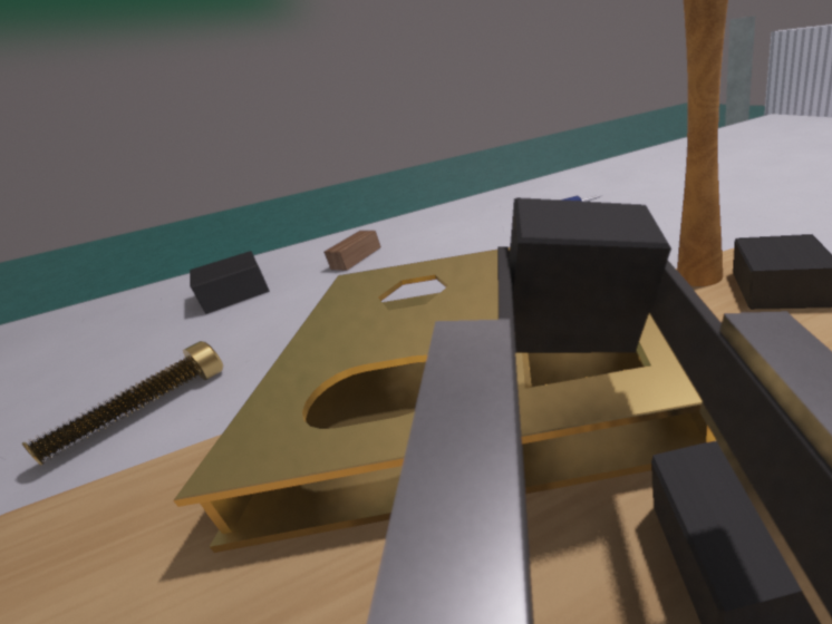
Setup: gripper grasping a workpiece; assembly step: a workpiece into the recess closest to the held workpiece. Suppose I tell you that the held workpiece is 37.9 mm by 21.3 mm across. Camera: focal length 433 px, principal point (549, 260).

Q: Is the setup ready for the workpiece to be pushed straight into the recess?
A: Not yet. Swing the workpiece's upper end 14 degrees to the left and 10 degrees away from the viewer, pivoting on its lower end. Move the workpiece 0.38 cm to the right and 1.52 cm away from the viewer. Then guide it straight in.
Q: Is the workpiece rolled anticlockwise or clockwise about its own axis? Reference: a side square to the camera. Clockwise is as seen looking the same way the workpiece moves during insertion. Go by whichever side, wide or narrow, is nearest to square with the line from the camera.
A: anticlockwise
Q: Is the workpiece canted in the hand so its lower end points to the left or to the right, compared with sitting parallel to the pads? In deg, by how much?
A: left, 4 degrees
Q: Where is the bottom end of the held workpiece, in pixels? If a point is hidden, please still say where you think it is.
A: (567, 328)
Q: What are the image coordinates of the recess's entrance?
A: (581, 352)
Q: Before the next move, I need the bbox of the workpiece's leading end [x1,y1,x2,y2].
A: [507, 306, 630, 352]
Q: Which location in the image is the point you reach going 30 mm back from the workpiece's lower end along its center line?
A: (583, 249)
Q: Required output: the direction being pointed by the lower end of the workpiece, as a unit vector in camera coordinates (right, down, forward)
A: [-0.12, 0.80, 0.58]
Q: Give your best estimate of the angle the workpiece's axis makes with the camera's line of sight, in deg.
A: 46 degrees
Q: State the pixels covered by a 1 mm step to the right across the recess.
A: 2.8
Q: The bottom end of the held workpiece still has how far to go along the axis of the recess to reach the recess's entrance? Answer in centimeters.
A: 2.18 cm
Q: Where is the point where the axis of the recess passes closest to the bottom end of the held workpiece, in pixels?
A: (575, 301)
